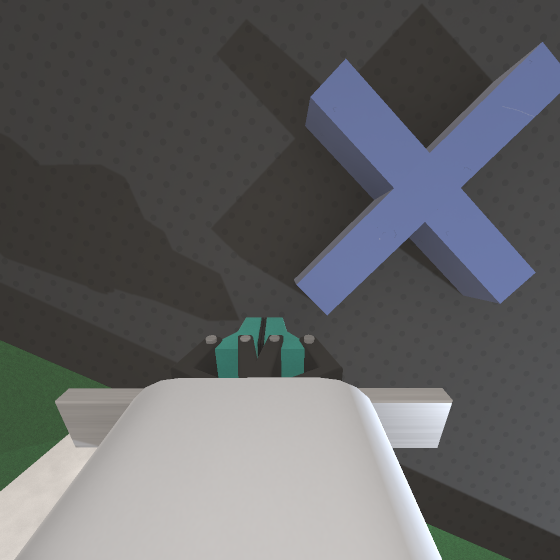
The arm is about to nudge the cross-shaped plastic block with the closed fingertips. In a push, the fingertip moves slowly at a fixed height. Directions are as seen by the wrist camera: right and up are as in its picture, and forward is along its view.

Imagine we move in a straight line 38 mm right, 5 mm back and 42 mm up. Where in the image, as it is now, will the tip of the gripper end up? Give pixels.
(335, 260)

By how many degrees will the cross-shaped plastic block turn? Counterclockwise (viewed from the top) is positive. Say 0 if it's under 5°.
0
